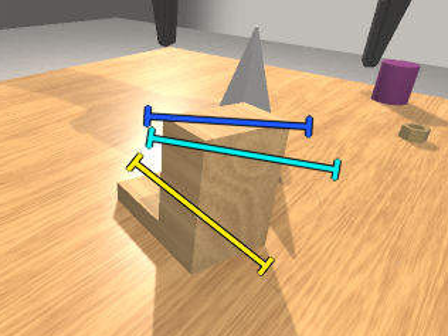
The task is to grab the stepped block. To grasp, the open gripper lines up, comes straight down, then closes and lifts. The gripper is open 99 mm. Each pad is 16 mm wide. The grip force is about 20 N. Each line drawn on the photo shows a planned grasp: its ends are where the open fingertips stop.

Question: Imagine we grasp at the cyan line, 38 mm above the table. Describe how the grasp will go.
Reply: A finger catches its edge, and pushes it aside.
